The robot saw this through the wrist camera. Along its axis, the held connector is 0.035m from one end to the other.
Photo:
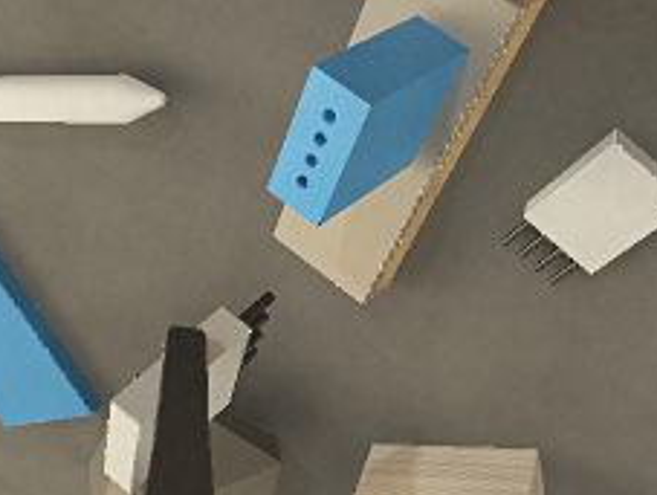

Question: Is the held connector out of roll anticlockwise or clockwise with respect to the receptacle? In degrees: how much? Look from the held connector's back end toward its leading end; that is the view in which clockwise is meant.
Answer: Anticlockwise, 1°
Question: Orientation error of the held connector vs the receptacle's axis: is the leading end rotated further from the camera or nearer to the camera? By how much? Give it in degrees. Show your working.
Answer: Leading end at [261, 324]
30 mm back along its center line: [144, 429]
If it were straight, that would be at [143, 411]
The difference has a component of 11.1 px further from the camera
At about 3.51 px/mm, that's 11.1 / 3.51 = 3.2 mm
Its back end leans asin(3.2 / 30) = 6° that way, so its leading end points nearer to the camera
Answer: Nearer, 6°
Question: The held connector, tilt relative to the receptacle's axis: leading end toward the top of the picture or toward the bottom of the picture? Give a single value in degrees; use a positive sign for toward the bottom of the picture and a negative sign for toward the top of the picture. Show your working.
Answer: Leading end at [261, 324]
30 mm back along its center line: [144, 429]
If it were straight, that would be at [143, 411]
The difference has a component of 17.3 px toward the bottom of the picture
At about 6.43 px/mm, that's 17.3 / 6.43 = 2.7 mm
Its back end leans asin(2.7 / 30) = 5° that way, so its leading end points toward the top of the picture
Answer: -5
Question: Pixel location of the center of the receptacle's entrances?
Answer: [315, 150]
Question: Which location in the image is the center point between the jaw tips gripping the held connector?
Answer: [170, 391]
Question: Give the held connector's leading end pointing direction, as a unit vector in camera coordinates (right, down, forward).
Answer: [0.64, -0.59, 0.50]
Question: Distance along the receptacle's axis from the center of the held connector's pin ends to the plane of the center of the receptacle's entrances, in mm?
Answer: 32.7 mm
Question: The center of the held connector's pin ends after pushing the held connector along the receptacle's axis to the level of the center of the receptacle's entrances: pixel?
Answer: [363, 249]
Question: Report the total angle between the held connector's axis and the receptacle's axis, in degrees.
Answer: 8°
